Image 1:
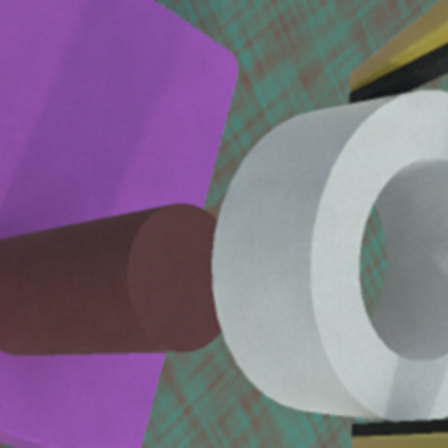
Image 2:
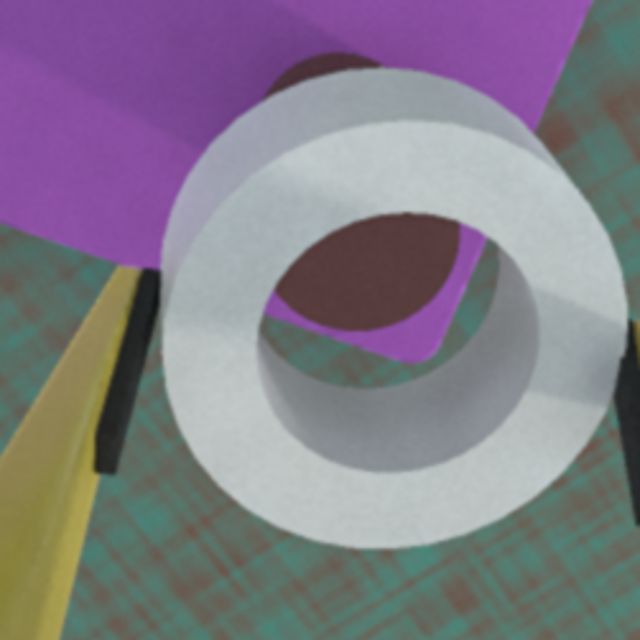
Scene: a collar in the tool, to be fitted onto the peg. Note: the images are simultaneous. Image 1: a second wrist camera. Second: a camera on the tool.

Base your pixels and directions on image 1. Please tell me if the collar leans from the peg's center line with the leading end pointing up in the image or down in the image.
Up
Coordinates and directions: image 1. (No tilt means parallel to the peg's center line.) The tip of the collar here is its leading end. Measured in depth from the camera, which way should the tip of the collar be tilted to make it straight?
Toward the camera
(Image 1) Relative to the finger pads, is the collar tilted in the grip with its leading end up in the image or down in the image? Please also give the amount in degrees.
Up, 8.2 deg
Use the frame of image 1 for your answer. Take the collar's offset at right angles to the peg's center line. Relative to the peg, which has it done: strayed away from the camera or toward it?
away
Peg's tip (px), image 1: [185, 278]
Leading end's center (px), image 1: [324, 264]
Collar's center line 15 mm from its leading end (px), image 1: [406, 261]
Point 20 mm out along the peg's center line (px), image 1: [274, 268]
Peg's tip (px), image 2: [358, 236]
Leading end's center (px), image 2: [373, 273]
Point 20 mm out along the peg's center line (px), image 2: [369, 292]
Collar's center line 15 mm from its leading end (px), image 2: [394, 331]
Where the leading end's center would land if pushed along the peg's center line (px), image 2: [358, 202]
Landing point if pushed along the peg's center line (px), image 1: [203, 277]
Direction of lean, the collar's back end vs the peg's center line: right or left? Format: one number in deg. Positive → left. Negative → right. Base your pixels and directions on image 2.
-3.1
